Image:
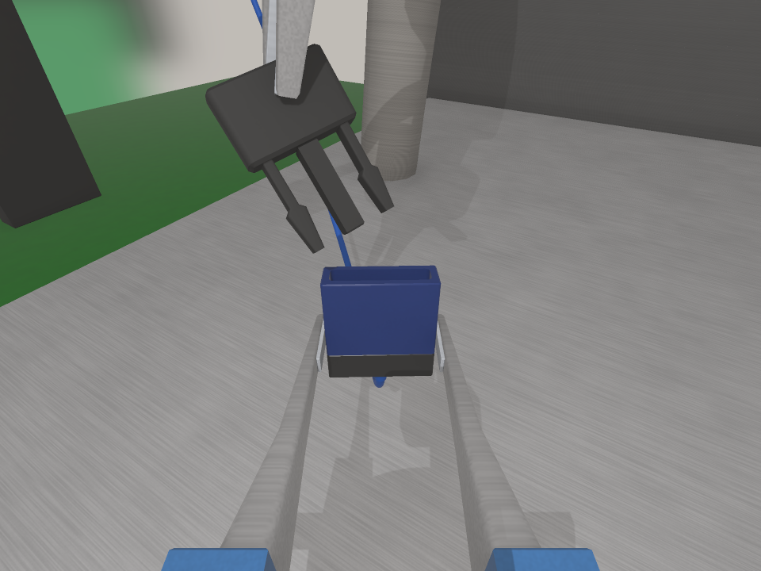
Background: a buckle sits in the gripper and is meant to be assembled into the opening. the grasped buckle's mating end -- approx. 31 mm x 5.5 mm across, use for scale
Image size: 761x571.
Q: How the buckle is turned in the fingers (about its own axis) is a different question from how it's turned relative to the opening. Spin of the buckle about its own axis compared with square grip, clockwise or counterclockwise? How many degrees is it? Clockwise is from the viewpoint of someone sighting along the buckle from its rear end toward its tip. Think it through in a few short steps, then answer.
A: Across its tip, its midline runs from (314, 253) to (391, 207)
Square in the fingers, that would run from (313, 253) to (393, 206)
So it's rolled about 9° counterclockwise
So: 9° counterclockwise

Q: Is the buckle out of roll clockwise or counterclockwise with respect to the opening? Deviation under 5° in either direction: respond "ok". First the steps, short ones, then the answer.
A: Across its tip, its midline runs from (314, 253) to (391, 207)
Matched to the opening, that would run from (314, 252) to (395, 206)
So it's rolled about 26° counterclockwise
So: counterclockwise

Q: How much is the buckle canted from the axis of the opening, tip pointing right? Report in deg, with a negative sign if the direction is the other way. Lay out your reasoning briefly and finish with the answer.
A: Tip at (354, 229)
30 mm back along its center line: (300, 136)
If it were straight, that would be at (349, 121)
The difference has a component of 53.5 px left
At about 3.72 px/mm, that's 53.5 / 3.72 = 14.4 mm
Its rear end leans asin(14.4 / 30) = 29° that way, so its tip points right
So: 29

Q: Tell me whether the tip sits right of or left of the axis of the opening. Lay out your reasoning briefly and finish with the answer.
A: Tip at (354, 229), opening at (380, 274)
Gap along the axis ≈ 15.8 mm
Pushed straight in, it lands at (356, 275)
Its miss has a component of 24.3 px left
Scale that way ≈ 3.14 px/mm
Offset = 24.3 / 3.14 = 7.7 mm
So: left

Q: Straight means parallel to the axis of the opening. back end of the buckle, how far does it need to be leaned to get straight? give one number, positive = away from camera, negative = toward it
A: -21°

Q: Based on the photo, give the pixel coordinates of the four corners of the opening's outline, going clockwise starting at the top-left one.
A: (330, 269), (429, 268), (432, 279), (328, 280)

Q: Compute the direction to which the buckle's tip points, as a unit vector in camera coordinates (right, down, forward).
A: [0.49, 0.85, 0.18]

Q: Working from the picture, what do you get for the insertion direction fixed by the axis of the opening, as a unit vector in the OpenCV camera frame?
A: [0.00, 0.85, 0.53]
